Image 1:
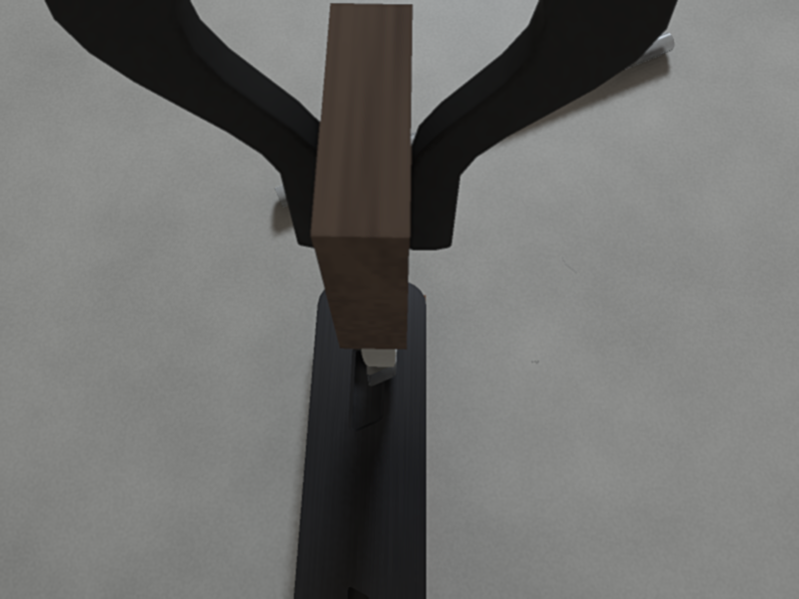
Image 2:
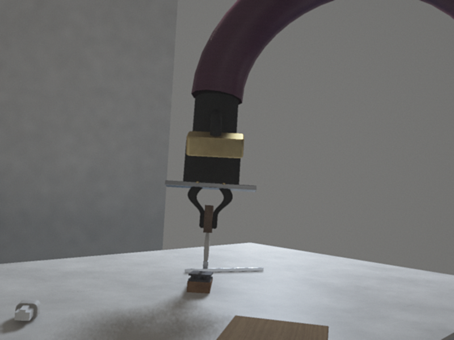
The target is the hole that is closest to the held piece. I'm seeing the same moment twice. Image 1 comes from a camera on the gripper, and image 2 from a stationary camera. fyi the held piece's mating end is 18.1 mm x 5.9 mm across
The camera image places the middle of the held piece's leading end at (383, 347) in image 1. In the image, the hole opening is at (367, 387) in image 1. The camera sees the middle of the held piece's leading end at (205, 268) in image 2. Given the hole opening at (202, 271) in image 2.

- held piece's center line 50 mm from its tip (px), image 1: (375, 238)
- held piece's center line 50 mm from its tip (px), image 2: (208, 228)
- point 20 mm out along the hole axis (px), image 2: (203, 255)
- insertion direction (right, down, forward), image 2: [-0.06, 0.99, -0.15]
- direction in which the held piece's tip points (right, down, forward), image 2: [-0.06, 0.99, -0.11]
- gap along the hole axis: 4.3 mm
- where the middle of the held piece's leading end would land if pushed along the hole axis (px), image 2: (205, 271)
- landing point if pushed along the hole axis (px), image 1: (383, 354)

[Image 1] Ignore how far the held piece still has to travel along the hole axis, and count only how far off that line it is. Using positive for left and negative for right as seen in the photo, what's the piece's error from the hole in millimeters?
-4.5 mm

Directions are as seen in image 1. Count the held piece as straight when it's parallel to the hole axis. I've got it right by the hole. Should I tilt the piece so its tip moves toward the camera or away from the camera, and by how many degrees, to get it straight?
Tip toward the camera, 2.3°

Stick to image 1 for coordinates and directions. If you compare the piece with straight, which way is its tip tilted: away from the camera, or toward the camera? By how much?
Away from the camera, 2.3 degrees

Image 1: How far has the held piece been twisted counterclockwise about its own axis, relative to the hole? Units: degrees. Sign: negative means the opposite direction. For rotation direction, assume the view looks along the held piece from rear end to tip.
0.0

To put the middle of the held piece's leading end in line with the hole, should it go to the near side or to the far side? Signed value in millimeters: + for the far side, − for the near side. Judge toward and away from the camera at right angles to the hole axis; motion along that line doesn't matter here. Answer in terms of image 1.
-7.4

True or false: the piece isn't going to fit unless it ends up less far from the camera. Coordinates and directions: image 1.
True
